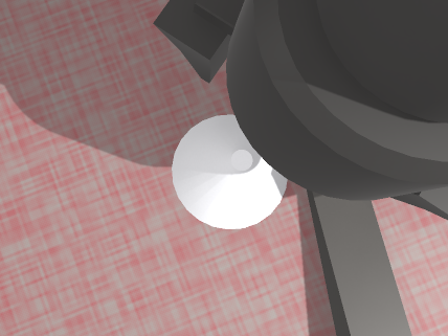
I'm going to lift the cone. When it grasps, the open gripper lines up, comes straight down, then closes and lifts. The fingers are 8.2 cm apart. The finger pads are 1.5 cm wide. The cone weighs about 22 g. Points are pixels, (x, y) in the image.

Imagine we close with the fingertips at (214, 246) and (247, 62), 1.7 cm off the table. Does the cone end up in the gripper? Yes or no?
No
